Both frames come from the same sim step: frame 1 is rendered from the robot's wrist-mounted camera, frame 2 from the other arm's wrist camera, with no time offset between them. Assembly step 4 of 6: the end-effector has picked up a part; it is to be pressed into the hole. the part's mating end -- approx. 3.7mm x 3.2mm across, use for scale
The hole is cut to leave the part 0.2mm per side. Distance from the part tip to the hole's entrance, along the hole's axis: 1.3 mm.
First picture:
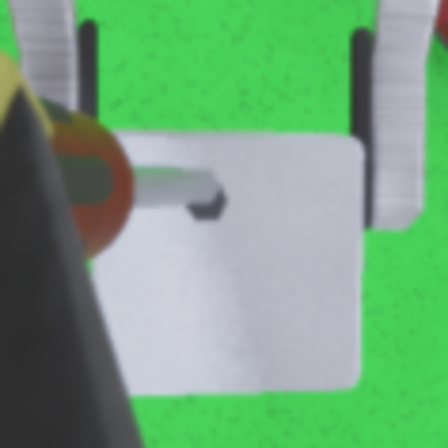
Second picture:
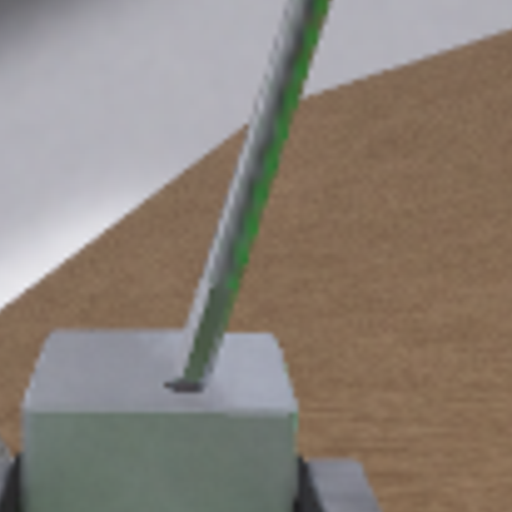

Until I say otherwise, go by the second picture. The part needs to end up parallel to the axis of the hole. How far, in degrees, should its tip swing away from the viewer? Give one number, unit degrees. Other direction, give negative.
-2.2
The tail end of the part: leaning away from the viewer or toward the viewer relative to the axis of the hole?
toward
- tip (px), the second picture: [190, 377]
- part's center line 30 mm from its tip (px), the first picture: [105, 187]
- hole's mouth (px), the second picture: [186, 384]
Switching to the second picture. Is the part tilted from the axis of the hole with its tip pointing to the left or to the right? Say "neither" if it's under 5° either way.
left
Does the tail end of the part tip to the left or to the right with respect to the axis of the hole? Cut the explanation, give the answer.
right
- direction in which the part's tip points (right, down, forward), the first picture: [-0.01, 0.00, 1.00]
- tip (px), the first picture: [202, 186]
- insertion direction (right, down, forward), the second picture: [-0.01, 0.98, 0.21]
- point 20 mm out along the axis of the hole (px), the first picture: [211, 214]
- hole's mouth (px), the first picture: [205, 201]
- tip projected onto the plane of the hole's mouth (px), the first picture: [201, 185]
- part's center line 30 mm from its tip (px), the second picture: [285, 75]
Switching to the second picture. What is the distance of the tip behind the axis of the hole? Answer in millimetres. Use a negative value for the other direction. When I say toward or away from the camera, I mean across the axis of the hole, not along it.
-1.6
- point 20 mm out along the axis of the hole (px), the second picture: [189, 181]
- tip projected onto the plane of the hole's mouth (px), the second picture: [190, 390]
